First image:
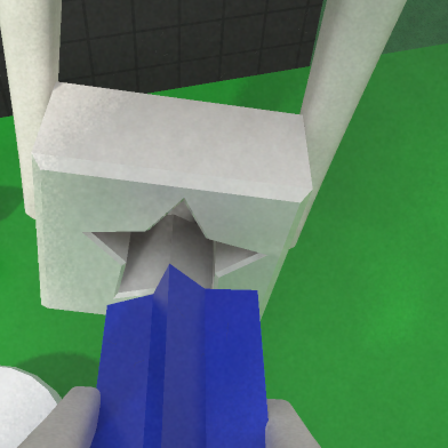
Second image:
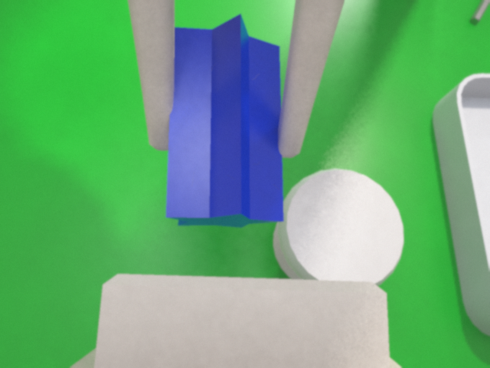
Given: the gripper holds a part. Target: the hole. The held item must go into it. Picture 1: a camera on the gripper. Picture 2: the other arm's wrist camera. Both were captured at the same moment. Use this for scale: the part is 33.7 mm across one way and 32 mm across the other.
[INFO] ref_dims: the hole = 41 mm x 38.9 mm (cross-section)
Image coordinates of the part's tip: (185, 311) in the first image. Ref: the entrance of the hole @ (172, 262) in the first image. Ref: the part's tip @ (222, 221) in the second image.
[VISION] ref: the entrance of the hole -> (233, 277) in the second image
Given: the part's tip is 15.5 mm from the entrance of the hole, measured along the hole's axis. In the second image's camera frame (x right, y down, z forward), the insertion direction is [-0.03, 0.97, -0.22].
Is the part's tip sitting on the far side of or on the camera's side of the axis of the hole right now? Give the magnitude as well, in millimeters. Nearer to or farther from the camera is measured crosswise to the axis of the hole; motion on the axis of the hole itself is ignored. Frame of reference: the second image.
2.7 mm to the camera's side

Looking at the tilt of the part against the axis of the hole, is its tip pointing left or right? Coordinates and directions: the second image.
right

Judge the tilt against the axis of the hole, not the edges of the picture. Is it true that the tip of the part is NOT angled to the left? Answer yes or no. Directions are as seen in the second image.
yes

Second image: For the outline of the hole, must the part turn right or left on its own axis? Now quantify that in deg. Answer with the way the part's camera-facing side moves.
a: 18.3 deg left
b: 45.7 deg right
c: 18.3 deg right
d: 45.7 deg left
a

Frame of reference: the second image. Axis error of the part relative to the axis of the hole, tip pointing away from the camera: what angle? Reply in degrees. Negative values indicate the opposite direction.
0.9
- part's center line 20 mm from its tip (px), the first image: (184, 396)
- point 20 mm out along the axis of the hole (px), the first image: (166, 333)
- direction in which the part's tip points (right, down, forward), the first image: [0.02, -0.69, 0.72]
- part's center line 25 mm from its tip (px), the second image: (222, 138)
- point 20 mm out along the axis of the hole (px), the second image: (236, 208)
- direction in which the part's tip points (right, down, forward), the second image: [0.00, 0.98, -0.21]
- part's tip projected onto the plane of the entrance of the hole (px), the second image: (219, 277)
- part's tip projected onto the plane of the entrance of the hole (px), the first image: (189, 257)

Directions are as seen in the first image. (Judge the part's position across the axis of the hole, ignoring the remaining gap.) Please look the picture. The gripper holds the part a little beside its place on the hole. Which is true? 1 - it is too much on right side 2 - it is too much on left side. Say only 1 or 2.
1
